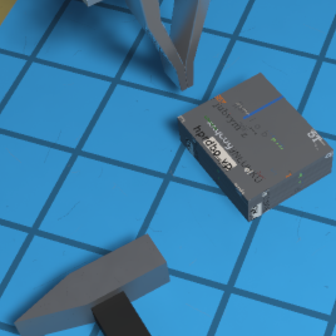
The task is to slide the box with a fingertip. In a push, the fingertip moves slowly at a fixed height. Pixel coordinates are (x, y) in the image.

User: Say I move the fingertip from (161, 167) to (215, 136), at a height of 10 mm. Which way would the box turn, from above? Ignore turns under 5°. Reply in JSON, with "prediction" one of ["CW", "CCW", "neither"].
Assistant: {"prediction": "CW"}
